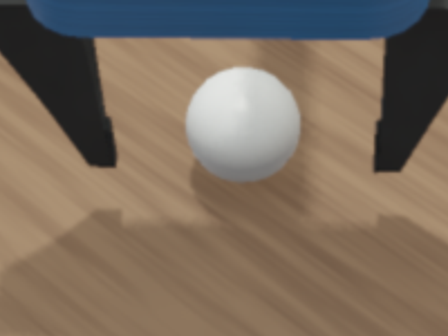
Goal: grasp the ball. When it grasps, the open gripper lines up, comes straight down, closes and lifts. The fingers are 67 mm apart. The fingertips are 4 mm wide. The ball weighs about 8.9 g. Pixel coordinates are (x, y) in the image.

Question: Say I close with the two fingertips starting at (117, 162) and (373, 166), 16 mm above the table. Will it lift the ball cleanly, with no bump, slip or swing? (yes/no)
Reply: no
